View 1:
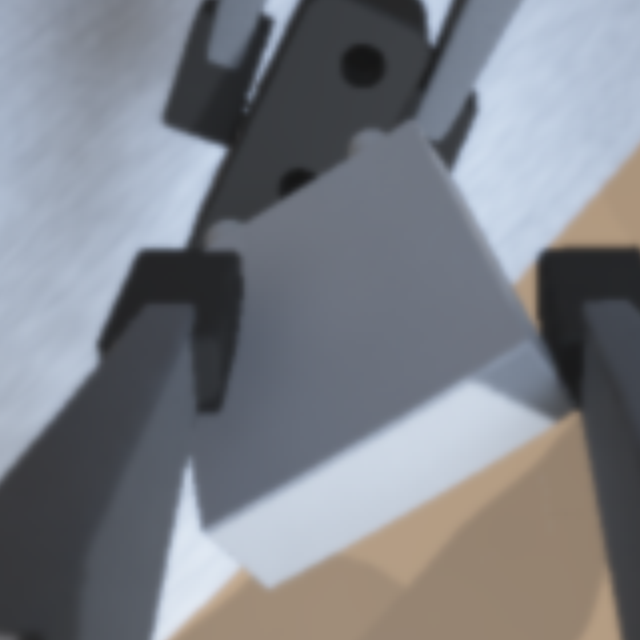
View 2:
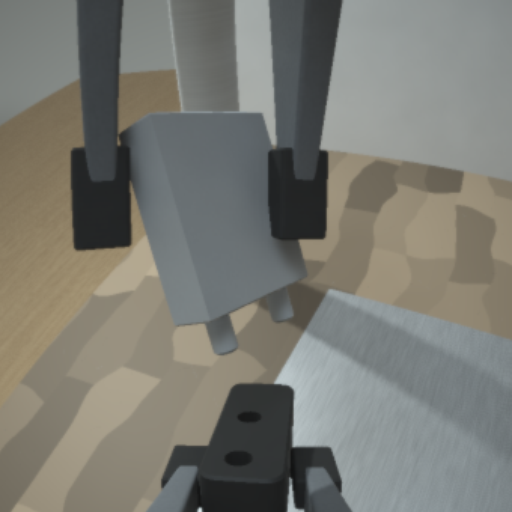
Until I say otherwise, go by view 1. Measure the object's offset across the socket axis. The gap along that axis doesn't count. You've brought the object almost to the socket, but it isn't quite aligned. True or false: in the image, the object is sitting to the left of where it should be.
True
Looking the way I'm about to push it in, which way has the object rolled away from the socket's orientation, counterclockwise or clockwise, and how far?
Clockwise, 33°.
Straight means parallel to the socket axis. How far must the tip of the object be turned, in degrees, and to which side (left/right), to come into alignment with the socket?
14 degrees, right
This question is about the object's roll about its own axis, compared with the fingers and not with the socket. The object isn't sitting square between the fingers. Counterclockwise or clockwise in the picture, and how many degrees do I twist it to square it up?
Clockwise, 29°
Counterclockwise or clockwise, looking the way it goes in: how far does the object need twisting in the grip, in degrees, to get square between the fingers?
clockwise, 29 degrees
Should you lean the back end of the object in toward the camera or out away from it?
toward
